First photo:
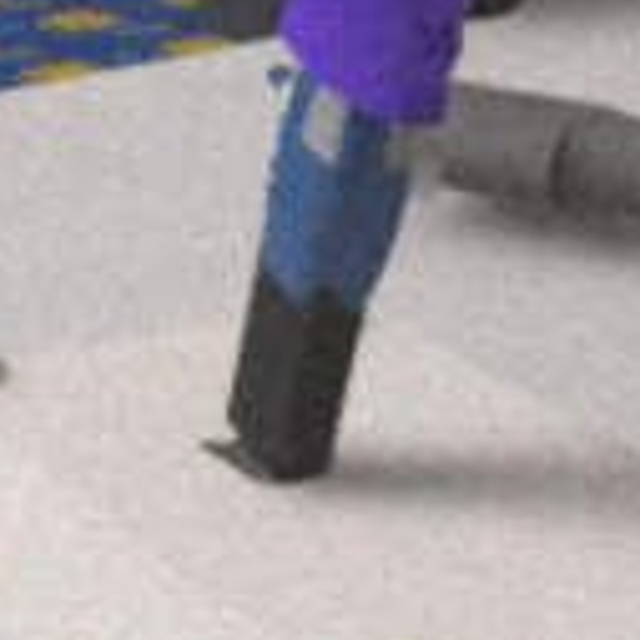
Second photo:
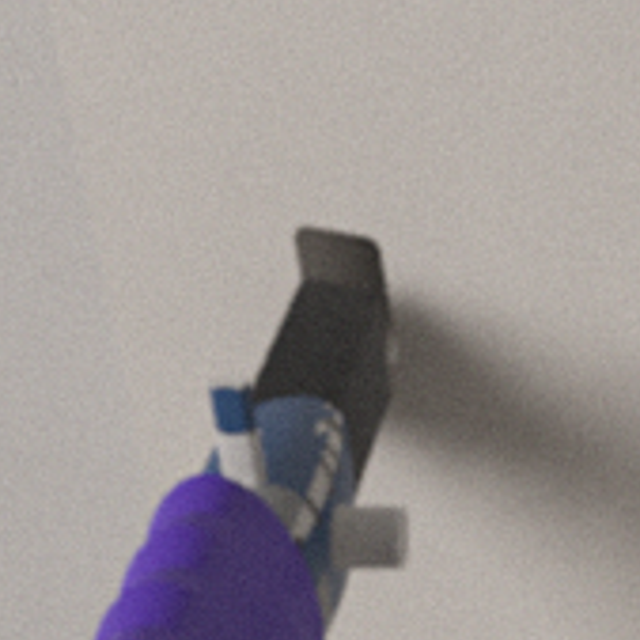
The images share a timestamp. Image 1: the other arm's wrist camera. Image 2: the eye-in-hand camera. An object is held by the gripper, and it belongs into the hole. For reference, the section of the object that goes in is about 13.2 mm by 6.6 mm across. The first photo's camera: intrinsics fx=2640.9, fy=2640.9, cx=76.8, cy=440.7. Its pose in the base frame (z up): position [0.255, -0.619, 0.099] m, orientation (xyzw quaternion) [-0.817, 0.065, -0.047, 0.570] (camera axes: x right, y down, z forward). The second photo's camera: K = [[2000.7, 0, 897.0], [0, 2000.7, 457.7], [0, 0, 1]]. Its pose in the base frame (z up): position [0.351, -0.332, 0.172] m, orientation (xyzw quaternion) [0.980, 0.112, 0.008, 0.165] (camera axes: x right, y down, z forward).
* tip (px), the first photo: (278,450)
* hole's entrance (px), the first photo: (261,460)
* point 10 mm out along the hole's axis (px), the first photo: (264,362)
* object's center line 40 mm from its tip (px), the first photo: (362,66)
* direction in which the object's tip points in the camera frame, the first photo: [-0.15, 0.85, 0.50]
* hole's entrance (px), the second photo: (347,303)
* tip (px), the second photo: (348,344)
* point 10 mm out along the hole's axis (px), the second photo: (312,335)
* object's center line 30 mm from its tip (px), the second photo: (269,545)
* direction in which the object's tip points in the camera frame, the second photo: [-0.05, -0.53, 0.85]
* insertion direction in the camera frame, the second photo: [0.02, -0.33, 0.95]
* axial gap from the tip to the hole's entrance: 2.0 mm
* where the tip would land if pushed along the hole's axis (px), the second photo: (354,338)
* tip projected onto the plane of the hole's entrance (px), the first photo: (278,469)
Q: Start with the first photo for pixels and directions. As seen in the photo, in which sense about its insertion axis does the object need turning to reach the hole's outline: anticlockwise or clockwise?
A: anticlockwise
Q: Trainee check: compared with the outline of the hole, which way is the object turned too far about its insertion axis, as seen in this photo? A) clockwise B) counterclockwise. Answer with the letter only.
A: A
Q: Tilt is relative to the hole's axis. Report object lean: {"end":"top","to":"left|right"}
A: {"end":"top","to":"right"}
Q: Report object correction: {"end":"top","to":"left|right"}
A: {"end":"top","to":"left"}
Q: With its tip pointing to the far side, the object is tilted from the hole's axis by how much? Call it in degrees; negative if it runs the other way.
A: 10
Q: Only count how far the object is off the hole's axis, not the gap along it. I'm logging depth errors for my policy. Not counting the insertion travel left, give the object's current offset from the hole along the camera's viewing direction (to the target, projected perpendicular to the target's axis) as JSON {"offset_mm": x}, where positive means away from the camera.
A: {"offset_mm": -2.6}
